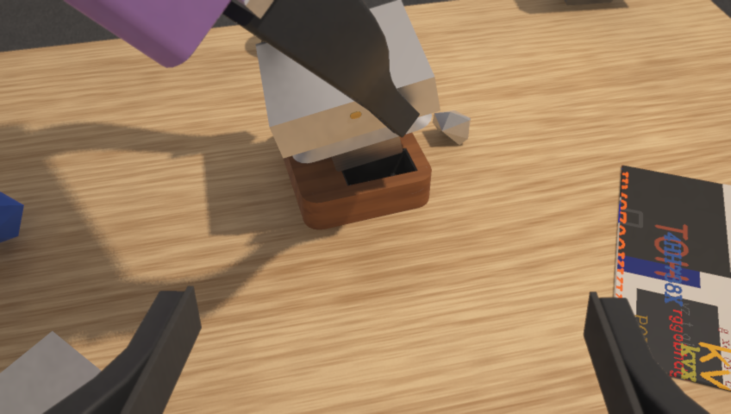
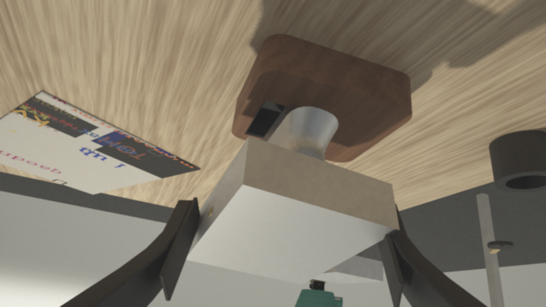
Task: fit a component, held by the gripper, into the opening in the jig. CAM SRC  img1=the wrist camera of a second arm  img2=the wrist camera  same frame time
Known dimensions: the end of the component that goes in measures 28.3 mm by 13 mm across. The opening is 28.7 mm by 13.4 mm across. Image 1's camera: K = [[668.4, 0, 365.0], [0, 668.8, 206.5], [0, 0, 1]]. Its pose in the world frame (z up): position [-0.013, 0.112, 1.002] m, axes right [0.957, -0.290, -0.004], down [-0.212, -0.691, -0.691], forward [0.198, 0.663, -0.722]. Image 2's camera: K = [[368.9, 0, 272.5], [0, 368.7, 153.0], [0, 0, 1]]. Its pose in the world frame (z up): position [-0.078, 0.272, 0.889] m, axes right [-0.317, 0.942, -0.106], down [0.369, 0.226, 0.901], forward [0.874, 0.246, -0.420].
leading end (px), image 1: (366, 151)
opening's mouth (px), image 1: (377, 166)
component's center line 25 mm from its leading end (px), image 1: (353, 108)
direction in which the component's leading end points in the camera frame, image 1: [0.21, 0.61, 0.76]
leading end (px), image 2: (285, 131)
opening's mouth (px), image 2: (270, 123)
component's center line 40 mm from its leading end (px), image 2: (280, 221)
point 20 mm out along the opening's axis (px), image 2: (265, 167)
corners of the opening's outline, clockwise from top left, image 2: (265, 101), (299, 110), (274, 140), (246, 133)
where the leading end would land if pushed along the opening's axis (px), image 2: (285, 123)
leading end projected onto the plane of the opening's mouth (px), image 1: (366, 159)

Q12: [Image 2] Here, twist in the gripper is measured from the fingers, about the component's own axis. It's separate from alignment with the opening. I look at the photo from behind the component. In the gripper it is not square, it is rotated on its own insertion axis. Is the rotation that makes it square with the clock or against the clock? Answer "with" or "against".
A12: against

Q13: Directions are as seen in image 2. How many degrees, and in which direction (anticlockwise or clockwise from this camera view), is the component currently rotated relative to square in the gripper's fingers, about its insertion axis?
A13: 29°, clockwise

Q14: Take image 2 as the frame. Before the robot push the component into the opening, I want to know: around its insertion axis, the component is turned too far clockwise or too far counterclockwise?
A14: Too far clockwise

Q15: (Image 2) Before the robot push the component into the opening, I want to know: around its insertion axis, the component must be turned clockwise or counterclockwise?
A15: Counterclockwise

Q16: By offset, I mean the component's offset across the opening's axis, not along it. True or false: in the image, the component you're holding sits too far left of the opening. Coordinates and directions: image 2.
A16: False

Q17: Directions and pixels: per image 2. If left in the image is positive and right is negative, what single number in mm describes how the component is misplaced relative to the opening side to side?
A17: -6 mm

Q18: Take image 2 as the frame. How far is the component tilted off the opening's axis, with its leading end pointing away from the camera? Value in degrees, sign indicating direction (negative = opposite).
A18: 12

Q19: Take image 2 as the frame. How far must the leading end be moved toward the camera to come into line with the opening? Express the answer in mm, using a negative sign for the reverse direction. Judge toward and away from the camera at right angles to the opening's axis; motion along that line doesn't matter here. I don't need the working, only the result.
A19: -1

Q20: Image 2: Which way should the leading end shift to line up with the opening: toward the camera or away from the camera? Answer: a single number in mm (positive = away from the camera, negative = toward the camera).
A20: 1
